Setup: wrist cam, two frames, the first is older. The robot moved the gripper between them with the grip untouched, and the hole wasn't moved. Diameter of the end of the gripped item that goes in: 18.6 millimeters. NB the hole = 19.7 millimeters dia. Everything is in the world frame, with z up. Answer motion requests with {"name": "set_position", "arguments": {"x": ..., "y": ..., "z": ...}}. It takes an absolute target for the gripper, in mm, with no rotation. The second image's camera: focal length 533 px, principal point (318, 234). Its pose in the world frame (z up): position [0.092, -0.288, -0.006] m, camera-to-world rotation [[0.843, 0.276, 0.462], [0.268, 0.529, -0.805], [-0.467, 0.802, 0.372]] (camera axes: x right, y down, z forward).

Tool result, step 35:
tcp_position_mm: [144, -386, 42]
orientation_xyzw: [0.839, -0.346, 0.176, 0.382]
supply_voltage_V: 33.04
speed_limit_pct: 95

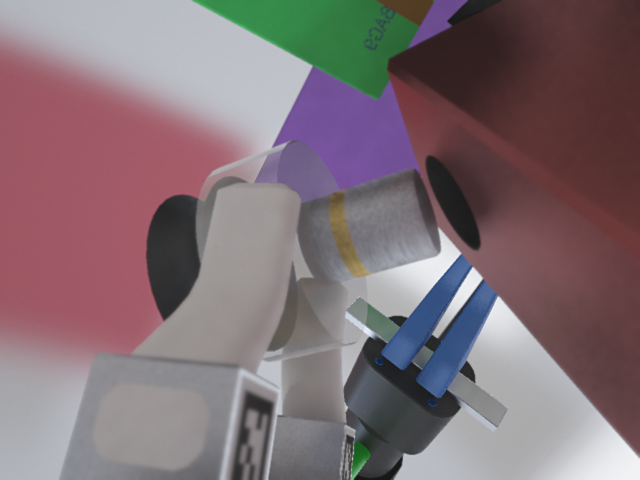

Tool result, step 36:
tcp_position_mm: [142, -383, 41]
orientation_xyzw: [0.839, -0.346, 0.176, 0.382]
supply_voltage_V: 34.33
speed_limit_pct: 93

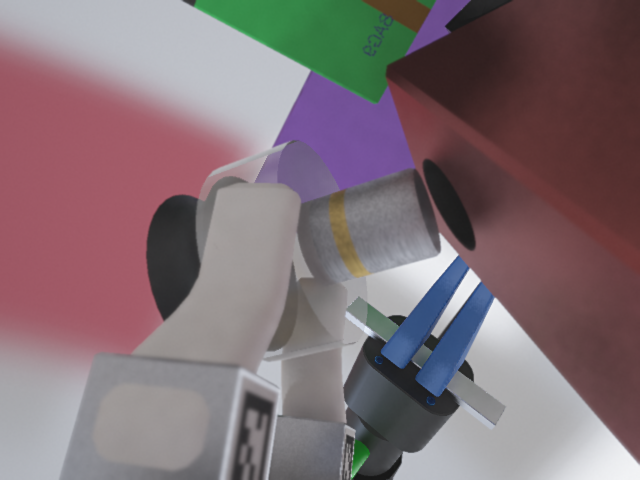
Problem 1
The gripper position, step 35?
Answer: [144, -386, 42]
